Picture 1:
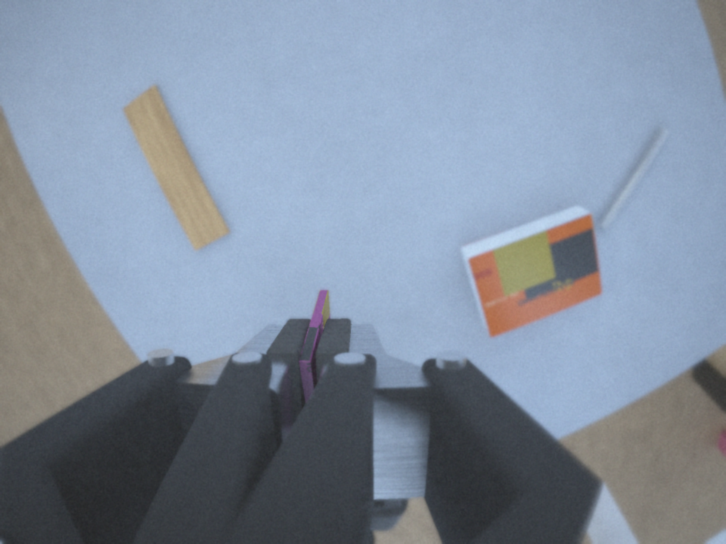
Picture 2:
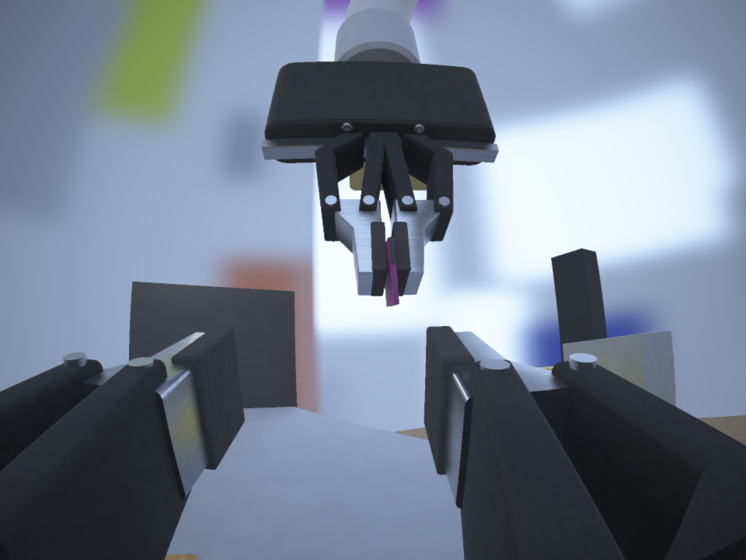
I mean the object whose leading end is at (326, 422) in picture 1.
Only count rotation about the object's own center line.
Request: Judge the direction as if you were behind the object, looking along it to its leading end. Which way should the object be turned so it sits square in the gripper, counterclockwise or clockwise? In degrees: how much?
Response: 4° counterclockwise
